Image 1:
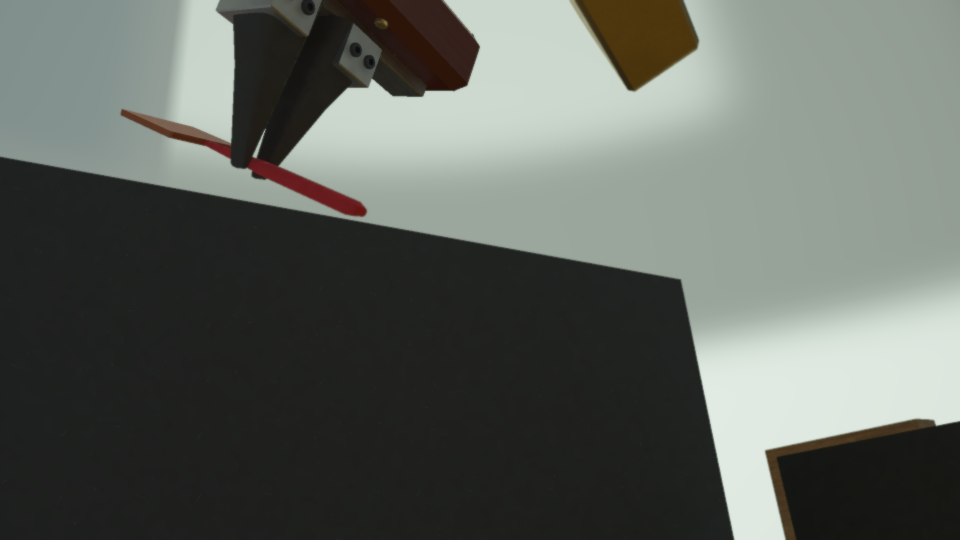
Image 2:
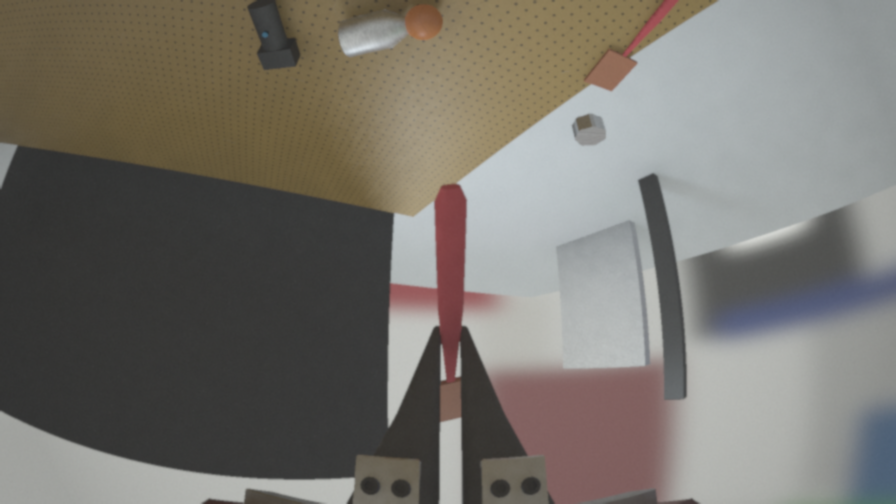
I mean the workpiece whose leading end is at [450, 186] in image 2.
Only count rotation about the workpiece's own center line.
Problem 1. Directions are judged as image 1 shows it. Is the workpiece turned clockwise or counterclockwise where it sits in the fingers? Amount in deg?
15.2° counterclockwise
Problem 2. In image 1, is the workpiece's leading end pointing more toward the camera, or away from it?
Toward
